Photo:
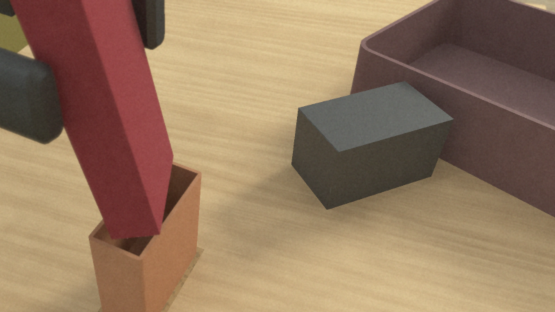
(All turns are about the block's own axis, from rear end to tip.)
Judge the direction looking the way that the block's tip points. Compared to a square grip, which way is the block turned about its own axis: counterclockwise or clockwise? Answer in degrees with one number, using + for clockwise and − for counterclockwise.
-23
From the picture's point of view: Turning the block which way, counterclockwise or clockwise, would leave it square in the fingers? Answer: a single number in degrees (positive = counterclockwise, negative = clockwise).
-23
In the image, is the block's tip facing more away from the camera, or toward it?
away
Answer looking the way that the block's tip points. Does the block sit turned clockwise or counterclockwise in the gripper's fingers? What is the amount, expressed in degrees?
23° counterclockwise
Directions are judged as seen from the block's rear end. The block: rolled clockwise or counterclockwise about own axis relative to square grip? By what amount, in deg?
23° counterclockwise
